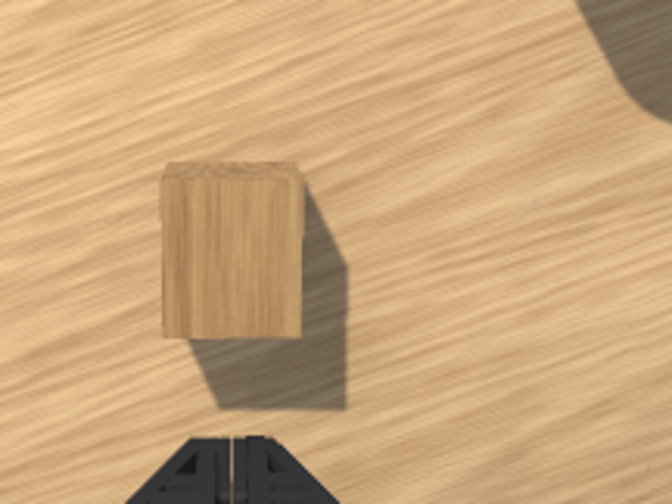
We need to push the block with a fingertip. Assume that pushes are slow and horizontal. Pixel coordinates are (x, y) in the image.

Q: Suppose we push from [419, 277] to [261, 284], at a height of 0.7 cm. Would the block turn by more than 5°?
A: Yes.
